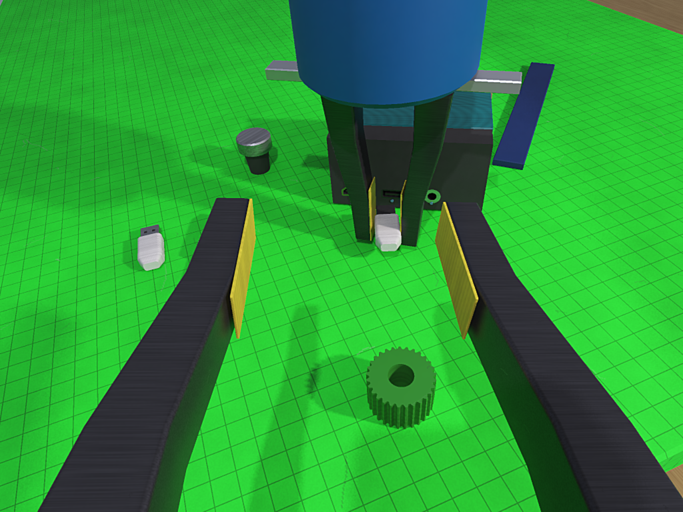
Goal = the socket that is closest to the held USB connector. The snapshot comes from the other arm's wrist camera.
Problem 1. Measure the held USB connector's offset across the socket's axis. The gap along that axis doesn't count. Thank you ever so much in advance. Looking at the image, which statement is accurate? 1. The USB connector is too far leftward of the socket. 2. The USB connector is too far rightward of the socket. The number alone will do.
1
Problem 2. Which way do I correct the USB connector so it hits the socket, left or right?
right
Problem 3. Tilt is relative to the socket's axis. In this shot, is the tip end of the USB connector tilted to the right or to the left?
It's tilted to the left.
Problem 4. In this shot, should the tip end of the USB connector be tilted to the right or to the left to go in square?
It should be tilted to the right.
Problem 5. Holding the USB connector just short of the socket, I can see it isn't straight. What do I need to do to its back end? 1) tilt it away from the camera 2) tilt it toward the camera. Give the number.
1
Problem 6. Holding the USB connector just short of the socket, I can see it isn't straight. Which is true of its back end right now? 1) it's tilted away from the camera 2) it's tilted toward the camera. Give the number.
2
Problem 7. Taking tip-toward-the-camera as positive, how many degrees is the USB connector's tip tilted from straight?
-2 degrees
